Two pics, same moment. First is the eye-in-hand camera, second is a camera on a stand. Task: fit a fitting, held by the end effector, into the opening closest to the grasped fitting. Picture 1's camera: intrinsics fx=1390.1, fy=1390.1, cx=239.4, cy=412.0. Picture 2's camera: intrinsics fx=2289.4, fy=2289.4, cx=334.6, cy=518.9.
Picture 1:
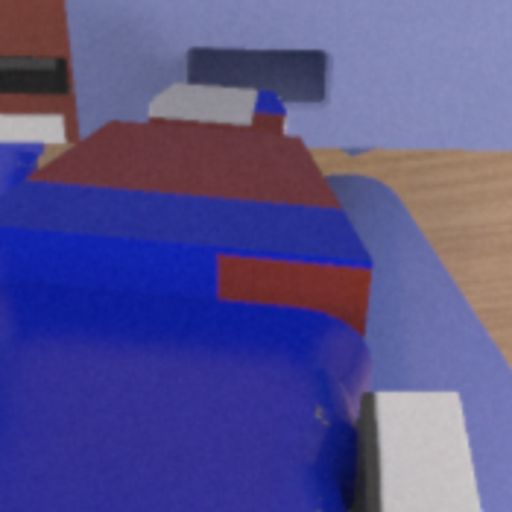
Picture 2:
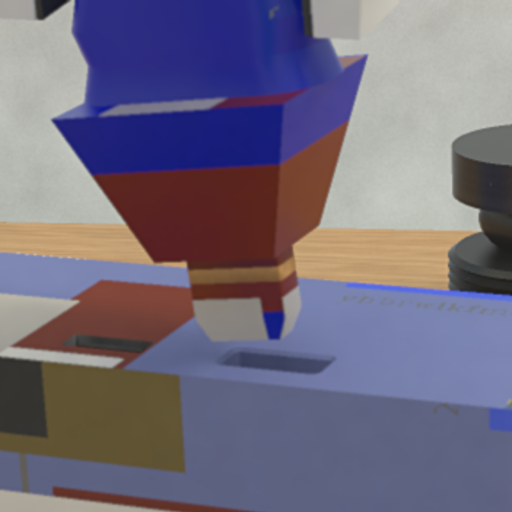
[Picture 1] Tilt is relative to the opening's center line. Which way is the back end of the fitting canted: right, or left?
It's canted left.

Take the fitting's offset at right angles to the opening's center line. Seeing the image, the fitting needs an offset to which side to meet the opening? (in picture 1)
The right
